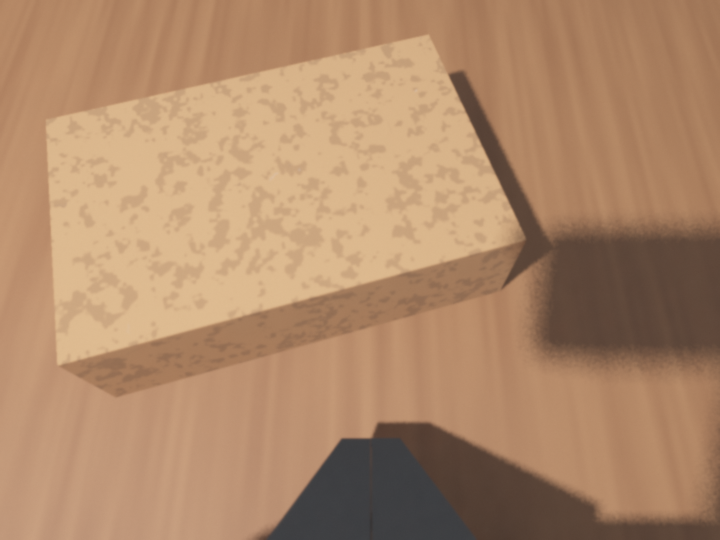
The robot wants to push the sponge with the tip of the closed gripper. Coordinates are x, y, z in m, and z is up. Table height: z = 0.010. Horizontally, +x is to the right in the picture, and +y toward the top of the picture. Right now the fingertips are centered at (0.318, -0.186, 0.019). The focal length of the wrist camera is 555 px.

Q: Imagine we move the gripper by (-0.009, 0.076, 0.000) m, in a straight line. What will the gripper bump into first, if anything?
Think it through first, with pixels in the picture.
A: Path of the gripper's tip: (370, 462) to (337, 175)
Height above the table: 0.009 m to 0.009 m
After 0.028 m, a finger hits the sponge at (329, 314).
Answer: The sponge

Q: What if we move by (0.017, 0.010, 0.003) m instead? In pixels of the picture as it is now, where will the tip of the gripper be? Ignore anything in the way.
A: (444, 412)
